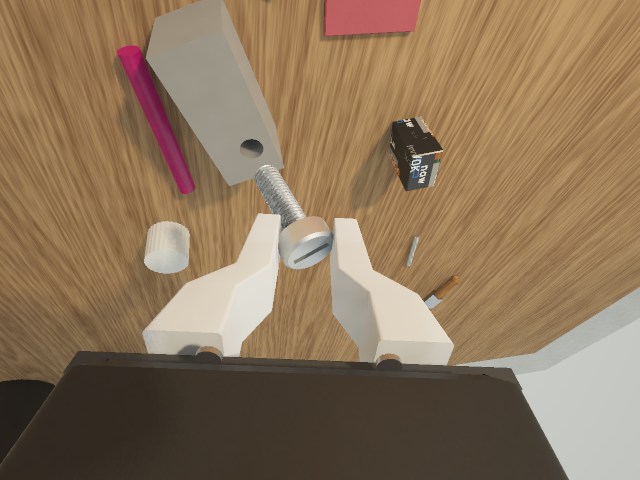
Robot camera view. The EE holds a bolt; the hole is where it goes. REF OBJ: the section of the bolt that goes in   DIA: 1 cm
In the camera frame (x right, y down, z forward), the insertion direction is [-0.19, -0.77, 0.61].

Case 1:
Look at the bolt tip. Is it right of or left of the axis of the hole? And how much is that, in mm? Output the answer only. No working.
right, 4.4 mm
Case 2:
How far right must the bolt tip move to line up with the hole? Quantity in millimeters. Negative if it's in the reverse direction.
-4.4
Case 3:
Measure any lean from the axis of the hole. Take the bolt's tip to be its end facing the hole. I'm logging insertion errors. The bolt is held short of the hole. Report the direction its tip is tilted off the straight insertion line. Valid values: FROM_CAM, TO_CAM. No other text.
TO_CAM
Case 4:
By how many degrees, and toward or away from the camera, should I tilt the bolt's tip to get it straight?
4 degrees, away from the camera.
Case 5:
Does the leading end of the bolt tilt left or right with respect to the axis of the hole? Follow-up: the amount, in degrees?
left, 16°
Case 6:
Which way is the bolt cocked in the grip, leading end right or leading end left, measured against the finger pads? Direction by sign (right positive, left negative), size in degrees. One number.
-28
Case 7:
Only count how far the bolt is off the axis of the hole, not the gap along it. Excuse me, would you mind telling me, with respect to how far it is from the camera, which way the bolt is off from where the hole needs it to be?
Too near the camera
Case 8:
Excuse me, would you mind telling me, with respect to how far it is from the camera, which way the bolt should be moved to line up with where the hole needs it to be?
Farther from the camera
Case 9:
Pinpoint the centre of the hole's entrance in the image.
[251, 149]
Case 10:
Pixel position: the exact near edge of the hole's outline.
[250, 139]
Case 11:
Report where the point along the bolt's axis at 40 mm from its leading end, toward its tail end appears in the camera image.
[310, 252]
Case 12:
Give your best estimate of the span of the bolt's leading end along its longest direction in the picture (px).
25 px
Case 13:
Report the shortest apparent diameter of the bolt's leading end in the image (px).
17 px
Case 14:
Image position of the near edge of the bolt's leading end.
[264, 164]
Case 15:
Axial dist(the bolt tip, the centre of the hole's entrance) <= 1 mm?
no
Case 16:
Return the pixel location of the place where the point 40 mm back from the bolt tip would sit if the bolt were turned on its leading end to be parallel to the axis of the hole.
[277, 256]
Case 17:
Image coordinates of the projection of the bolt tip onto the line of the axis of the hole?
[258, 205]
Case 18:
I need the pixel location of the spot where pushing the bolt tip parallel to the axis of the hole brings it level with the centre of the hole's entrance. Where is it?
[256, 117]
